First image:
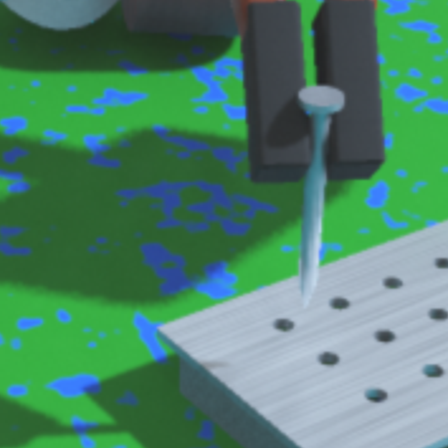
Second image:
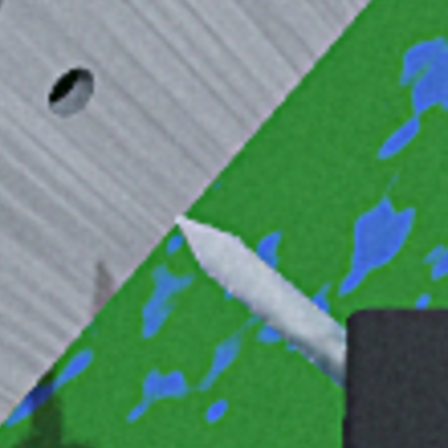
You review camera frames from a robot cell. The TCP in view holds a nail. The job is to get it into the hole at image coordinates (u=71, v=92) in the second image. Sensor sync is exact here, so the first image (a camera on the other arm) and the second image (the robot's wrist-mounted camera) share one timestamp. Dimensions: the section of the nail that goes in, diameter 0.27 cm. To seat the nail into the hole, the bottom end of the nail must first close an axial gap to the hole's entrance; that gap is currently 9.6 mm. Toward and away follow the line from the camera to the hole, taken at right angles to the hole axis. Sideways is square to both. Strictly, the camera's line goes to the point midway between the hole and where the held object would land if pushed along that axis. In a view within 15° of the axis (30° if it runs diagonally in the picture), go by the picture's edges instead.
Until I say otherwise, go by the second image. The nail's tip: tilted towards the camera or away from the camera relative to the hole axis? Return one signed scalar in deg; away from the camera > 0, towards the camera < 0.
0
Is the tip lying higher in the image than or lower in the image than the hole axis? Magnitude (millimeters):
lower, 2 mm
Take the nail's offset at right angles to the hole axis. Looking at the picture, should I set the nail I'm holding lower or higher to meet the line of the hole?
higher
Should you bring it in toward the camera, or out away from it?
In toward the camera
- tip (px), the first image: (305, 306)
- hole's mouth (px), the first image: (328, 358)
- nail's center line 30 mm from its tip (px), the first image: (320, 109)
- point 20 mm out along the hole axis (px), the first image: (338, 239)
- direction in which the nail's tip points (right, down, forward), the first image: [-0.02, 0.74, 0.67]
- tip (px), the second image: (178, 218)
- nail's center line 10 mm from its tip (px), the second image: (282, 307)
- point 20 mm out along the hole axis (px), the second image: (278, 265)
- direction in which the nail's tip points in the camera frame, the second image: [-0.66, -0.56, 0.49]
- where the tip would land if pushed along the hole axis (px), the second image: (85, 140)
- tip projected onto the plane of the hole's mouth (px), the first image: (301, 361)
